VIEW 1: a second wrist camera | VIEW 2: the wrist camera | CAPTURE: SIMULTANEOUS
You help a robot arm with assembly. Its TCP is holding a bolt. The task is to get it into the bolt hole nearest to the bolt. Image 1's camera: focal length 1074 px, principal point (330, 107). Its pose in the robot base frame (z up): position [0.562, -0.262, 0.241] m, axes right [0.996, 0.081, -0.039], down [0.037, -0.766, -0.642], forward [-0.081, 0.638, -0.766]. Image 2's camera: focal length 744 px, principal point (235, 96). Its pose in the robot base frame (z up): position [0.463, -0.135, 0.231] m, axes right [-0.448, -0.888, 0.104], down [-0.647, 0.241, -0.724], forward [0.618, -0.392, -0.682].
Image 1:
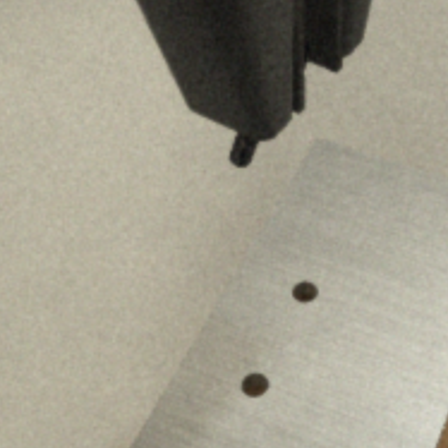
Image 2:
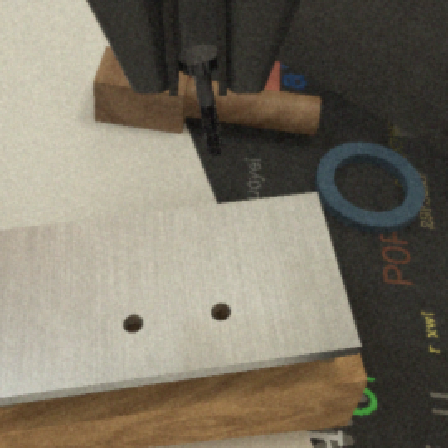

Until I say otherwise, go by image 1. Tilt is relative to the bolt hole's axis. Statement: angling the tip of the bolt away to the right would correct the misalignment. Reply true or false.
true
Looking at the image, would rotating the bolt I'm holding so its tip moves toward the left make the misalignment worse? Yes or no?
Yes
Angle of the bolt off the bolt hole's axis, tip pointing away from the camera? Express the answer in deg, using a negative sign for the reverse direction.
+3
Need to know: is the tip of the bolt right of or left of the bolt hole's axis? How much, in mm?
Right, 0.6 mm
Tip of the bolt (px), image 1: (239, 159)
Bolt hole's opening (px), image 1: (254, 384)
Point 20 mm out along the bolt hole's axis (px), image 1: (248, 313)
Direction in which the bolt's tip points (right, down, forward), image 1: [-0.29, 0.68, 0.68]
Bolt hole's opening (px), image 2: (220, 311)
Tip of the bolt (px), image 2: (216, 152)
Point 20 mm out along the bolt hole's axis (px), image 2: (219, 262)
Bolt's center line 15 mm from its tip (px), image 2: (202, 78)
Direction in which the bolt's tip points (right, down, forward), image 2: [0.14, 0.86, 0.49]
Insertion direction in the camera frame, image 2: [0.00, 0.72, 0.70]
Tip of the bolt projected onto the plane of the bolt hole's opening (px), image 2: (220, 308)
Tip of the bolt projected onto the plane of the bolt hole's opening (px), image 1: (258, 386)
